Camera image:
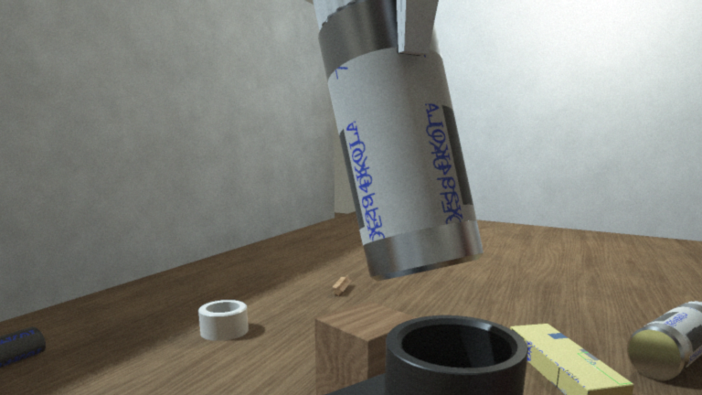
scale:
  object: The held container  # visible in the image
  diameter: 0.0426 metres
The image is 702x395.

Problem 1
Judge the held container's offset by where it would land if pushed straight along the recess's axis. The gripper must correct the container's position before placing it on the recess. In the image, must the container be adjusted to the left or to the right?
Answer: To the right

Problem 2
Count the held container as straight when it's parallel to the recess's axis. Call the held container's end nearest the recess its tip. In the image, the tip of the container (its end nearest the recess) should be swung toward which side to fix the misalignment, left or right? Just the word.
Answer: left

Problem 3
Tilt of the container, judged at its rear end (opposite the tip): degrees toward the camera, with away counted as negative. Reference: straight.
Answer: -14°

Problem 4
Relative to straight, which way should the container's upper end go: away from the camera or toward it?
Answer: Its upper end should go toward the camera.

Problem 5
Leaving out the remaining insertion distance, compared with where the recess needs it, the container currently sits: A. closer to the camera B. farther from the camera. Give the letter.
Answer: A

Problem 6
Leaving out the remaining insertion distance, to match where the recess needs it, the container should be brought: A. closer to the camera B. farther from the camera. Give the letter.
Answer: B

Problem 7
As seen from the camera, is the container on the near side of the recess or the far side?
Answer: near
